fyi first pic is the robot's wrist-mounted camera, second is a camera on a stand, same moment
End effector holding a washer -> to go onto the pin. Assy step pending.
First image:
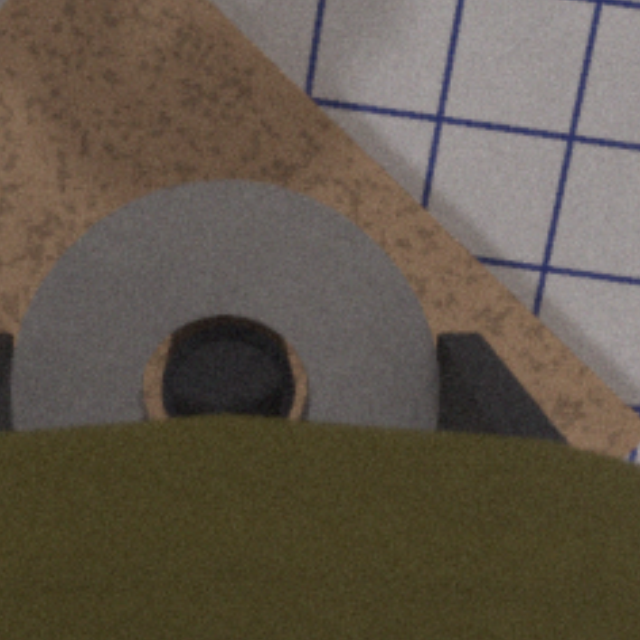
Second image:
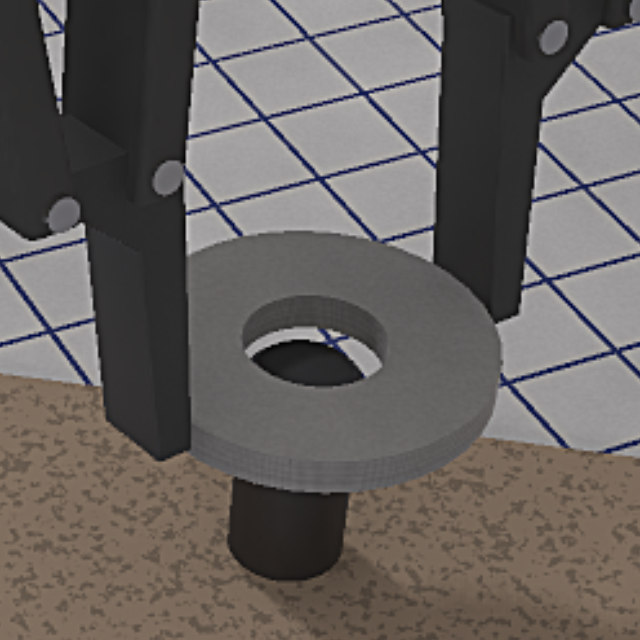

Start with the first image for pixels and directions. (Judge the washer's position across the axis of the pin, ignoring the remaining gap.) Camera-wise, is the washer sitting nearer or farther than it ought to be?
nearer
